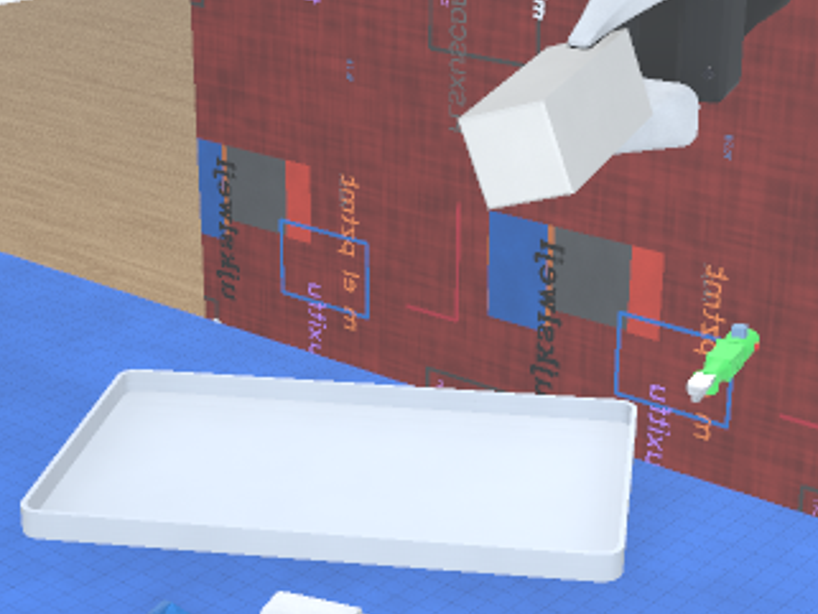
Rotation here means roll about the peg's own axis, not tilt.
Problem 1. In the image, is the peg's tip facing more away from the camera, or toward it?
toward

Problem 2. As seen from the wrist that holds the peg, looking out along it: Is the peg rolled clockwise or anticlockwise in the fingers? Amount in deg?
20 degrees clockwise

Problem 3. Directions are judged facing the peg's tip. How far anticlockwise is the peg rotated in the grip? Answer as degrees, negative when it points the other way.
20
